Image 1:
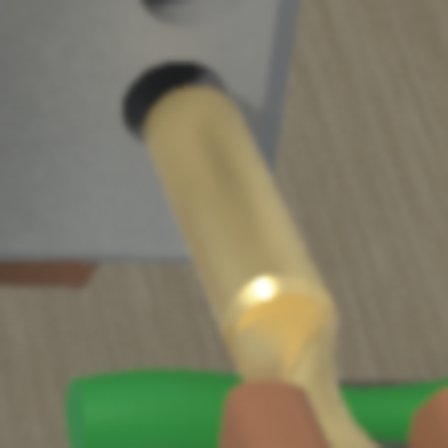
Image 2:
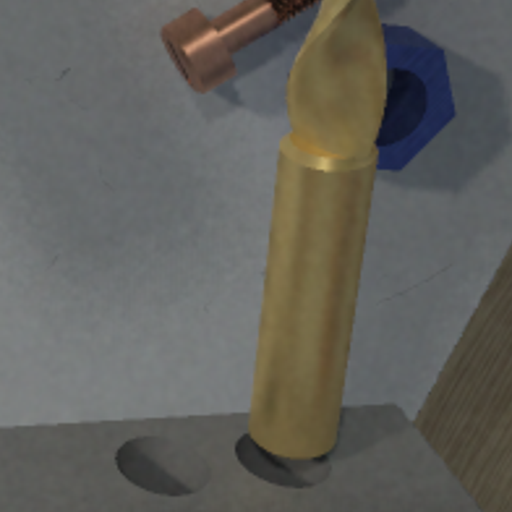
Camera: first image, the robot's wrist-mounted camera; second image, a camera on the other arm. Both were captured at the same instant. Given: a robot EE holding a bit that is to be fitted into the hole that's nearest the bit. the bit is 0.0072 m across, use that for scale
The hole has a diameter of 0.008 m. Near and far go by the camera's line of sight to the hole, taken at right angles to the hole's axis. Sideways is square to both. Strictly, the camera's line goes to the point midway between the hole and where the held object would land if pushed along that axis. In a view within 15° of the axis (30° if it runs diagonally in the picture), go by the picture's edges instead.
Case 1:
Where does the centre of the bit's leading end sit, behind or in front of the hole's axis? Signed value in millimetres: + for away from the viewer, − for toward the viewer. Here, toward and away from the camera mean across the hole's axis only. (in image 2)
1.5
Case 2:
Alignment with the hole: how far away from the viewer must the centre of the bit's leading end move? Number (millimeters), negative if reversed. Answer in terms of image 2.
-1.5
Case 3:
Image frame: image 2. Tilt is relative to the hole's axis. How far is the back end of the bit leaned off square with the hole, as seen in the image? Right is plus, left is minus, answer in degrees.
-5°
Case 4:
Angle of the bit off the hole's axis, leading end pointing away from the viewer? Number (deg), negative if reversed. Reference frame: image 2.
3
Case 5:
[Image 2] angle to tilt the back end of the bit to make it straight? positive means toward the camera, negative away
-3°
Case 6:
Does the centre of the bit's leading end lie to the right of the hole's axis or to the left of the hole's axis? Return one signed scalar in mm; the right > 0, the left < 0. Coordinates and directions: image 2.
0.3
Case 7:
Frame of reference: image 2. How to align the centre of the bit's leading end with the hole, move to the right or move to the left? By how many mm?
0.3 mm left
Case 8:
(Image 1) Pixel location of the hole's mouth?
[175, 106]
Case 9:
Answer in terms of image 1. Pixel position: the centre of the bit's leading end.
[191, 126]
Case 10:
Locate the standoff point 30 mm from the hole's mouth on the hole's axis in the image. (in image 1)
[260, 351]
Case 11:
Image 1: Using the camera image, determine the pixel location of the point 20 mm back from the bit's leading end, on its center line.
[250, 258]
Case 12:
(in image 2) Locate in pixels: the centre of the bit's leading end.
[291, 438]
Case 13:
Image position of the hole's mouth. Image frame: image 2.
[282, 457]
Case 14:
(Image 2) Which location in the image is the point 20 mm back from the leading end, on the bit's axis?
[316, 242]
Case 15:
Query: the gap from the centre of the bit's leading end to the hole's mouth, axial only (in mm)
1.2
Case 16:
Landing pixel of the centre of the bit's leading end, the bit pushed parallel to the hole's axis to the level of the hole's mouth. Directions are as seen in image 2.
[288, 449]
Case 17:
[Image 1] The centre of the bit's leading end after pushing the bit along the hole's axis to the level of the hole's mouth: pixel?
[188, 117]
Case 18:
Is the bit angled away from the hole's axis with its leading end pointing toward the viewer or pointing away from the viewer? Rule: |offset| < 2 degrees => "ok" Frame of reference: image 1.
Away
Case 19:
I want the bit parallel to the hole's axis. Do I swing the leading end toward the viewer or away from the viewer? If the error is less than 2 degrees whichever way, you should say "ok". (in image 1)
Toward
